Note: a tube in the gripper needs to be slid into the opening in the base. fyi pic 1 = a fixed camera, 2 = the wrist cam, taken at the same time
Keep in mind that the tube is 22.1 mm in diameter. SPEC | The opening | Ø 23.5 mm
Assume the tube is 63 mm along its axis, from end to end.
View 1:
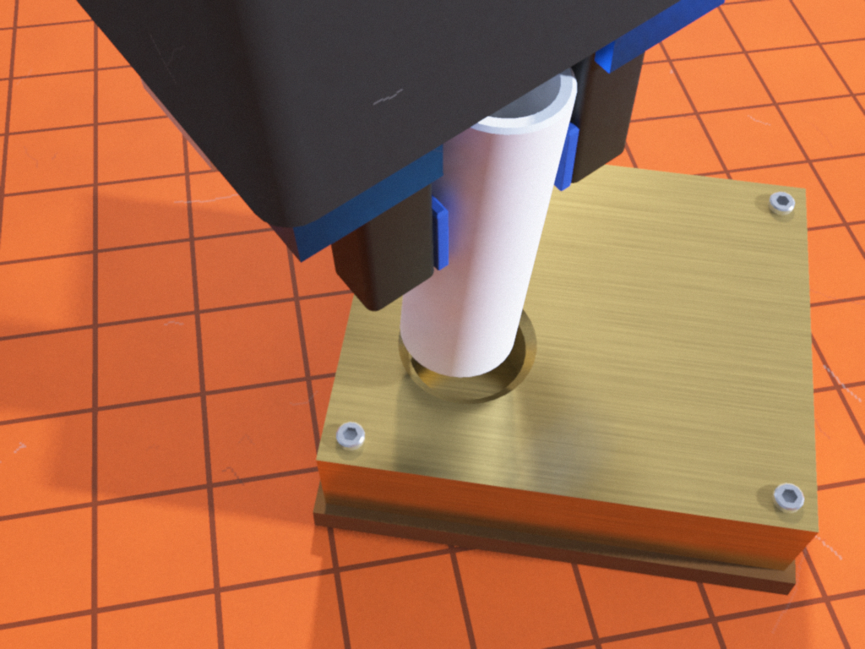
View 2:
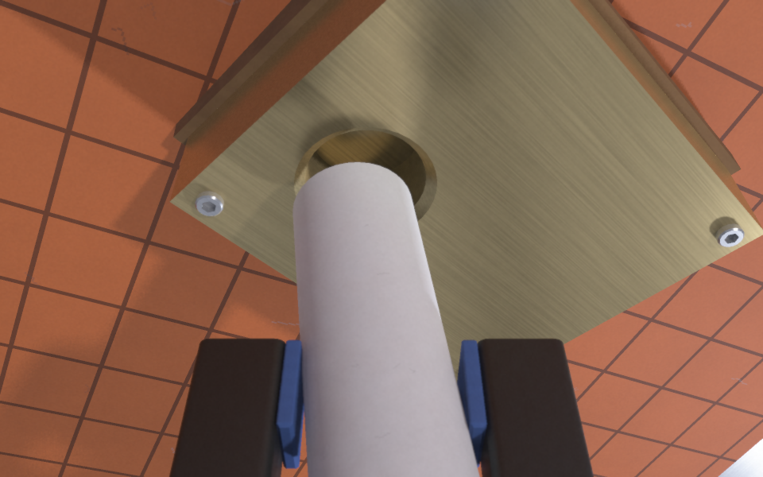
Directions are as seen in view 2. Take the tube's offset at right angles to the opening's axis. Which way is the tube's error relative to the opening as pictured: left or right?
Left
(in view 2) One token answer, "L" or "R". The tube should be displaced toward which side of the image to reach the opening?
R
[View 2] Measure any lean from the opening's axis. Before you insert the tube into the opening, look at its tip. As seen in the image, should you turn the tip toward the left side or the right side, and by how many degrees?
The right side, 6 degrees
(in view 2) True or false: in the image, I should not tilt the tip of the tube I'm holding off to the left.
True
